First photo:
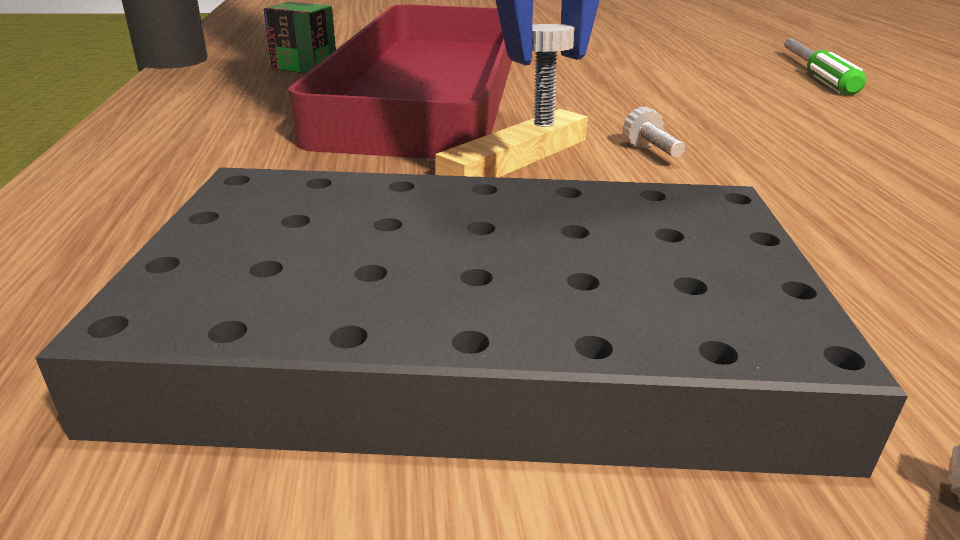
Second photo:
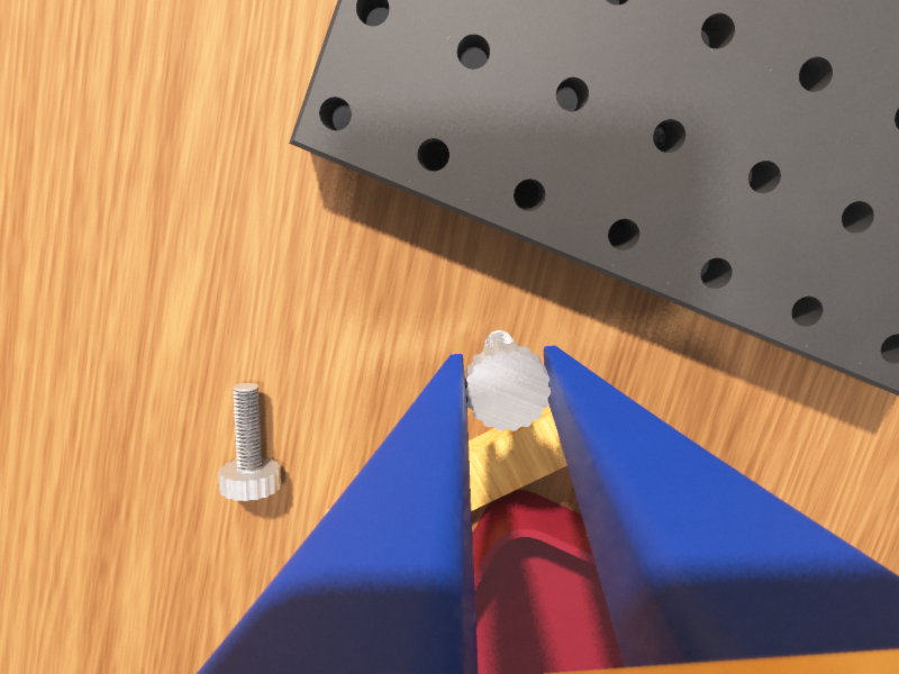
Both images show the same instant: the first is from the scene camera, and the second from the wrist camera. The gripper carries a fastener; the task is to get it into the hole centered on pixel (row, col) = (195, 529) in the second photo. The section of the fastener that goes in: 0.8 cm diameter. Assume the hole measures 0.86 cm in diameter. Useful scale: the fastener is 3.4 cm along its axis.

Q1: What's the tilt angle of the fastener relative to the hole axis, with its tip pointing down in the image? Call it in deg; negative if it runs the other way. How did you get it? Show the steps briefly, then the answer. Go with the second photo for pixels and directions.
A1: Tip at [499, 344]
30 mm back along its center line: [506, 384]
If it were straight, that would be at [505, 375]
The difference has a component of 9.5 px down in the image
At about 4.24 px/mm, that's 9.5 / 4.24 = 2.2 mm
Its rear end leans asin(2.2 / 30) = 4° that way, so its tip points up in the image
So: -4
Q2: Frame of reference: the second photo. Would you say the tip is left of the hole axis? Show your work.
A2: Tip at [499, 344], hole at [529, 195]
Gap along the axis ≈ 9.8 mm
Pushed straight in, it lands at [497, 335]
Its miss has a component of 29.1 px left
Scale that way ≈ 3.65 px/mm
Offset = 29.1 / 3.65 = 8.0 mm
So: yes
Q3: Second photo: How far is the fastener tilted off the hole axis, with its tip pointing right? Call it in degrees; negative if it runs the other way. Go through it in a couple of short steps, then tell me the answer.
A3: Tip at [499, 344]
30 mm back along its center line: [506, 384]
If it were straight, that would be at [505, 375]
The difference has a component of 1.5 px right
At about 4.42 px/mm, that's 1.5 / 4.42 = 0.3 mm
Its rear end leans asin(0.3 / 30) = 1° that way, so its tip points left
So: -1
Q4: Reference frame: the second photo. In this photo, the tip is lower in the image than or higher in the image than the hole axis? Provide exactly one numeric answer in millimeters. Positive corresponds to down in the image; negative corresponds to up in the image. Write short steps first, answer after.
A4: Tip at [499, 344], hole at [529, 195]
Gap along the axis ≈ 9.8 mm
Pushed straight in, it lands at [497, 335]
Its miss has a component of 140.8 px down in the image
Scale that way ≈ 3.63 px/mm
Offset = 140.8 / 3.63 = 38.8 mm
So: 38.8
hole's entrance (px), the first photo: [568, 192]
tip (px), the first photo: [544, 124]
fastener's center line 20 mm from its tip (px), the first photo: [545, 69]
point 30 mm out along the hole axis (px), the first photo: [577, 103]
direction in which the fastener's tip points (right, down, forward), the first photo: [0.02, 0.89, 0.46]
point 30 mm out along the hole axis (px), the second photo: [541, 199]
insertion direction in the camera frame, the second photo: [0.02, -0.23, 0.97]
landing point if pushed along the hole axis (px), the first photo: [542, 149]
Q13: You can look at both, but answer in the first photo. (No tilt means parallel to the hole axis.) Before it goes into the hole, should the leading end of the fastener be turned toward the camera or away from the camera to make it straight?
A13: away
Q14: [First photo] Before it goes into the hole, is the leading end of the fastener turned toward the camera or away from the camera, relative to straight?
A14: toward
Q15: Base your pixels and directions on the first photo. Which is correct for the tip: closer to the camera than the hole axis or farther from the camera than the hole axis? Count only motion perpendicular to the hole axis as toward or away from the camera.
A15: farther
